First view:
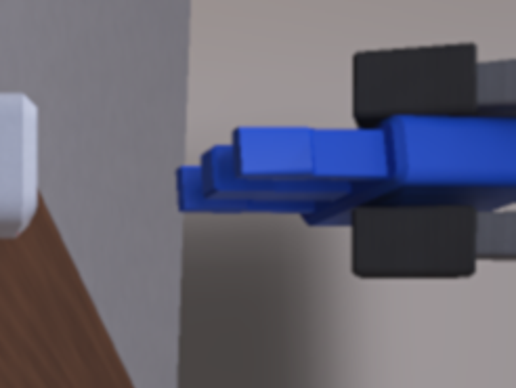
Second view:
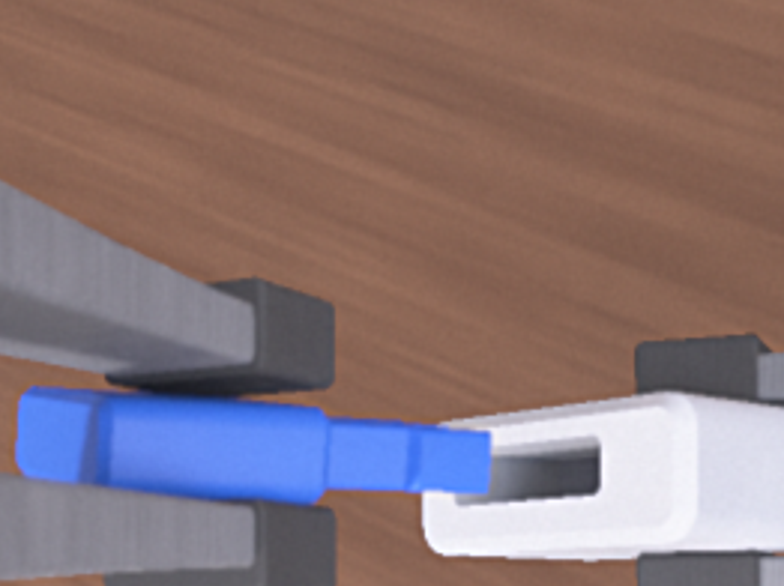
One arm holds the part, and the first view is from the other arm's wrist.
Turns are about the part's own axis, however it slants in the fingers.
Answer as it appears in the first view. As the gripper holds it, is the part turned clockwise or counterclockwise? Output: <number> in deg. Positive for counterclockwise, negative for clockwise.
9.8
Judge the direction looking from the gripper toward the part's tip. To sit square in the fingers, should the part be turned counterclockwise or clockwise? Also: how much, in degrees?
9.8° counterclockwise
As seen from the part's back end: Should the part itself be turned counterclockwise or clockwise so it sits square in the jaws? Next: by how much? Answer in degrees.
9.8° counterclockwise
